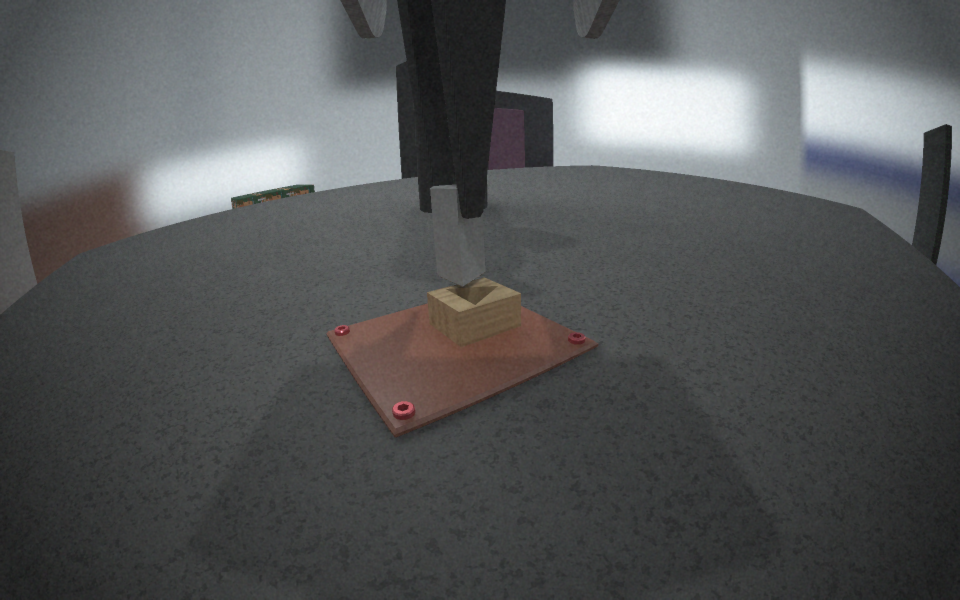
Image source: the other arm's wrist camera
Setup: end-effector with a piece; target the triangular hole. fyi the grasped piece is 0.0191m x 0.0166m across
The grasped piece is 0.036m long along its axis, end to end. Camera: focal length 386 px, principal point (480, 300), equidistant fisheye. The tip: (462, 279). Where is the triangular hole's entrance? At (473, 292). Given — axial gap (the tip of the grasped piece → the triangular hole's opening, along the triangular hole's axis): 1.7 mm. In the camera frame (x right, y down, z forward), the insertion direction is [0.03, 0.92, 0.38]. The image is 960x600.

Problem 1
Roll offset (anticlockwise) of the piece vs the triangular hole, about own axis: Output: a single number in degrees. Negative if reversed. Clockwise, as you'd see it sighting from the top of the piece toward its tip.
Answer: 0.0
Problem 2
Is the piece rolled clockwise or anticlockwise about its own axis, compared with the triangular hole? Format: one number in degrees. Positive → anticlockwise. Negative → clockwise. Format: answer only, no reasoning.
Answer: 0.0
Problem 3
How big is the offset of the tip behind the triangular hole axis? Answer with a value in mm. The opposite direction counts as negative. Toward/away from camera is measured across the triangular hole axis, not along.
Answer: 10.4
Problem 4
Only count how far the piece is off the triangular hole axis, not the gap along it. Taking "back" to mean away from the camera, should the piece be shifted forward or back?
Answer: forward
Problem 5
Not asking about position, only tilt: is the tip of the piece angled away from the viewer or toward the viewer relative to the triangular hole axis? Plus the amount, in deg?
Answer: Toward, 1.8°
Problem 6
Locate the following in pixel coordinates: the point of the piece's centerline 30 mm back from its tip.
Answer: (456, 201)
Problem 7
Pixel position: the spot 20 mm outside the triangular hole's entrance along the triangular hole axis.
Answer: (470, 238)
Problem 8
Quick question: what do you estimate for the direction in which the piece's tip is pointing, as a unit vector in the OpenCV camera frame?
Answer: [0.05, 0.94, 0.35]
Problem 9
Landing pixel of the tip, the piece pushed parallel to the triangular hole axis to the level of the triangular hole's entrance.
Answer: (462, 283)
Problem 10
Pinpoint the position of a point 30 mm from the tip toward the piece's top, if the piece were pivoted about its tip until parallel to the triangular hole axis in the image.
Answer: (458, 201)
